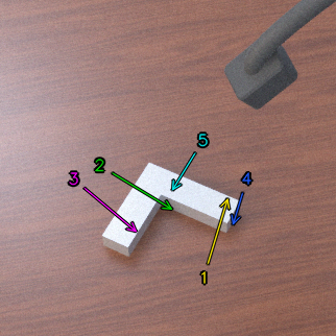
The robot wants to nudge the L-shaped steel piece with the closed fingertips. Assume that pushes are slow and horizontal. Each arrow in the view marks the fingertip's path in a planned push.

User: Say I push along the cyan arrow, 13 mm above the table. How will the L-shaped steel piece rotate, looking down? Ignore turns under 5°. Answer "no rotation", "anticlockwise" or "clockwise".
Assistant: no rotation

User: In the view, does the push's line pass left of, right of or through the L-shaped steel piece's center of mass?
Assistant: Through it

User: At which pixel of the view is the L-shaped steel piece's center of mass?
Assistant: (165, 206)

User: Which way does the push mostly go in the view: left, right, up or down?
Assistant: down

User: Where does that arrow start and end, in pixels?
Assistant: From (195, 153) to (172, 189)
